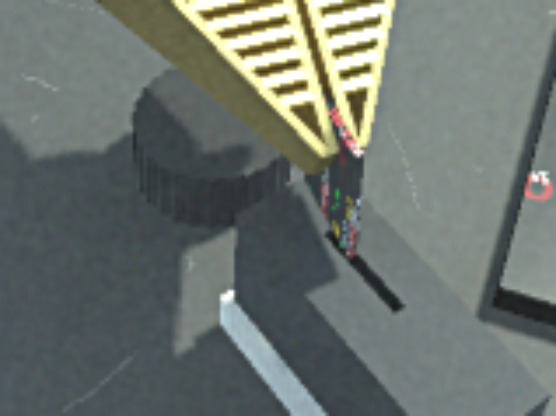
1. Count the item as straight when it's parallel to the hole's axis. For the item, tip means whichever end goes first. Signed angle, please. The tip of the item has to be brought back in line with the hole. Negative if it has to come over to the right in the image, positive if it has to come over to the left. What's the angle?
3°
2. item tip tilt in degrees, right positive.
3
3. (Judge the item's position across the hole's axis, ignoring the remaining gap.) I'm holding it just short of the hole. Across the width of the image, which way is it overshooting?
To the left.
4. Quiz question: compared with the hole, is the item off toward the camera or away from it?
Away from it
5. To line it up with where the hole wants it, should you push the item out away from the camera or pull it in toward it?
Pull in
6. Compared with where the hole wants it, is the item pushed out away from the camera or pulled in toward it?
Pushed out
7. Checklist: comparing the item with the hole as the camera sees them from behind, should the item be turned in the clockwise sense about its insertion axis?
No
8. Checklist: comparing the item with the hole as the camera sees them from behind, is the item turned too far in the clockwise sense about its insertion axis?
Yes
